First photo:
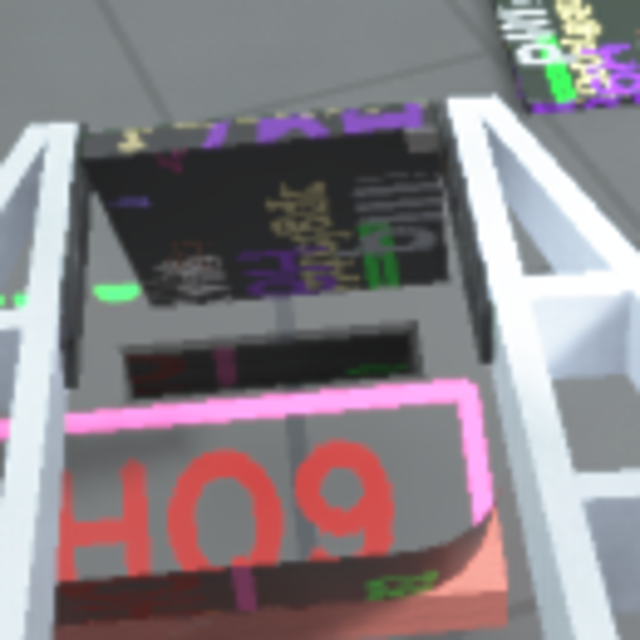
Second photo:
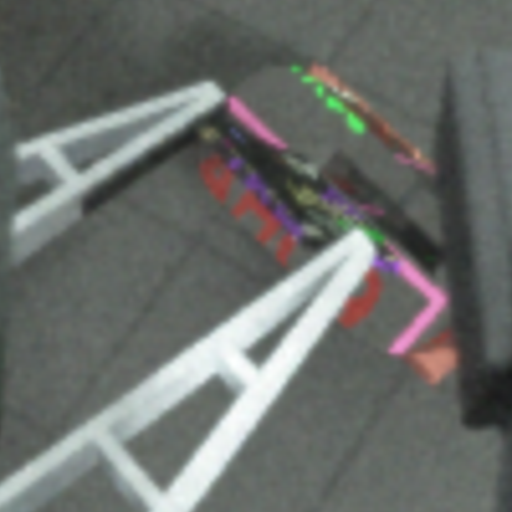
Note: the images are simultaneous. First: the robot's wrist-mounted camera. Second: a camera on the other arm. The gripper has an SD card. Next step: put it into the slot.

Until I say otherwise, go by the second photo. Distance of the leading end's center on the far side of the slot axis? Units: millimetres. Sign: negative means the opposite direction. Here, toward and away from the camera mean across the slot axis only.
-2.6

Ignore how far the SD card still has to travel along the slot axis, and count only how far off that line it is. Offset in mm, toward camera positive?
2.6 mm

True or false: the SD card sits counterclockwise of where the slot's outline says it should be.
False.

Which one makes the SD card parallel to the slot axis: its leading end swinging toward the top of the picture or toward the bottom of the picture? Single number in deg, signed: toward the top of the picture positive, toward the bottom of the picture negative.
+2

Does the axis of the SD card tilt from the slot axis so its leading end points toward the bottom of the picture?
Yes

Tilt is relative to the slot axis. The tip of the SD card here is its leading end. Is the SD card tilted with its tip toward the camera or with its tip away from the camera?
It's tilted 4° with its tip toward the camera.
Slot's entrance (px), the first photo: (268, 363)
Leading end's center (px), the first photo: (299, 284)
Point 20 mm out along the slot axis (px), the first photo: (262, 290)
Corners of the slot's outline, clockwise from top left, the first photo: (122, 353), (410, 328), (416, 373), (124, 398)
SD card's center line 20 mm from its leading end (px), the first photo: (273, 194)
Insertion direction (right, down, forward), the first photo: [0.05, 0.45, 0.89]
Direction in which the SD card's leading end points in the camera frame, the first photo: [0.13, 0.44, 0.89]
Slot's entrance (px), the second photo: (380, 211)
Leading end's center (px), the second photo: (347, 212)
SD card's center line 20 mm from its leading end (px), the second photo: (288, 191)
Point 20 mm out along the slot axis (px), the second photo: (337, 199)
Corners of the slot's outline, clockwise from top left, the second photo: (333, 150), (445, 255), (429, 274), (317, 169)
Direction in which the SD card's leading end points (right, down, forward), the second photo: [0.46, 0.15, 0.88]
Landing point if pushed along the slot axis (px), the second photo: (393, 224)
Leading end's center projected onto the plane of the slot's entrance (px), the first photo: (301, 361)

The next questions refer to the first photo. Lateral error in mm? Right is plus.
3.0 mm

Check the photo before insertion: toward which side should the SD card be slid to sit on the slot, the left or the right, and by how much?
The left, 3.0 mm
